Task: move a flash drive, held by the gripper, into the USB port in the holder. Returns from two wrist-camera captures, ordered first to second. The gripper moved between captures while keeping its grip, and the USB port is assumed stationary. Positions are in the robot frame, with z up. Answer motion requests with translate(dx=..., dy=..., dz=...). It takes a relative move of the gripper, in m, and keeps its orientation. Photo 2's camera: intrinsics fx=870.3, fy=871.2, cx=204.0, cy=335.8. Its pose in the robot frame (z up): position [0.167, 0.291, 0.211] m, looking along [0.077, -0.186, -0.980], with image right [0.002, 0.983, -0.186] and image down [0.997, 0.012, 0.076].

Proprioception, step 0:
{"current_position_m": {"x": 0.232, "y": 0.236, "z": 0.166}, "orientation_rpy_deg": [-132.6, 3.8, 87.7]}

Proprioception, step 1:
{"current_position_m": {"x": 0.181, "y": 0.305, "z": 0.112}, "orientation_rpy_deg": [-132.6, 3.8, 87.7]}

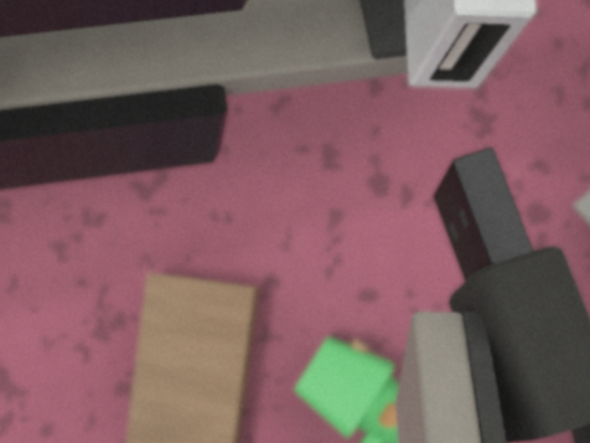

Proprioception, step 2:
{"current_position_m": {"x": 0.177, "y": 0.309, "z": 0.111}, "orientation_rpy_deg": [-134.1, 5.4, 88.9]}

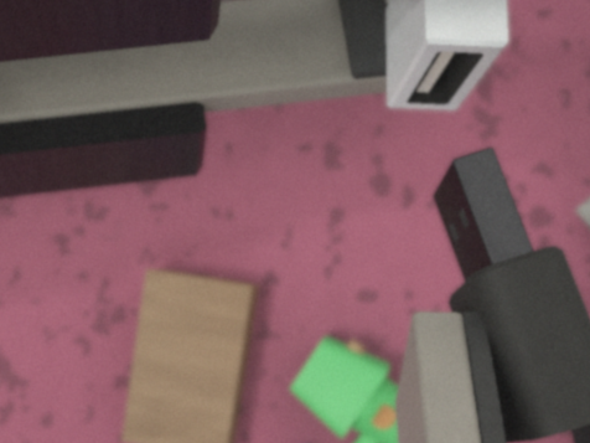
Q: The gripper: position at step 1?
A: {"x": 0.181, "y": 0.305, "z": 0.112}

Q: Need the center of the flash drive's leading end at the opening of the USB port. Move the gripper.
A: translate(dx=-0.010, dy=-0.002, dz=-0.002)
